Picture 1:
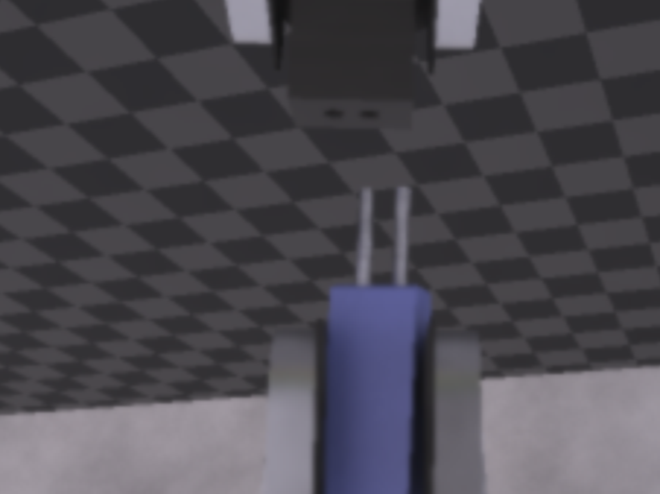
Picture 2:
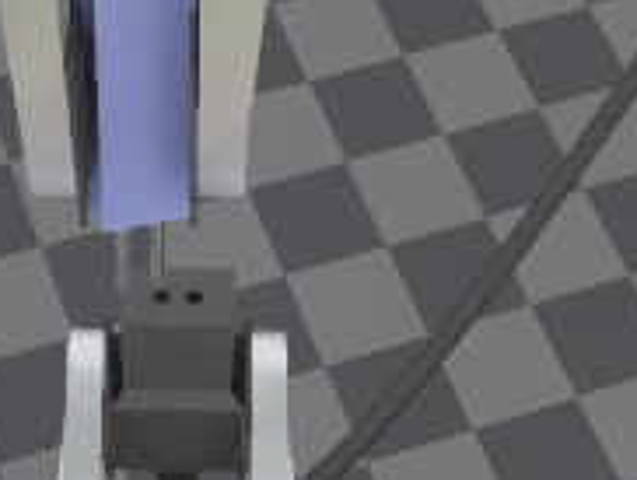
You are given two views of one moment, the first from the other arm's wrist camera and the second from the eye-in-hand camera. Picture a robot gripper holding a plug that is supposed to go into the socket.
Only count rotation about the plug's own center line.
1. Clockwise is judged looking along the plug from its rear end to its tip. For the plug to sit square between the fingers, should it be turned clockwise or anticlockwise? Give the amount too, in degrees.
18° clockwise
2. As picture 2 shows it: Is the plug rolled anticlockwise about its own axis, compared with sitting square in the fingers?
Yes
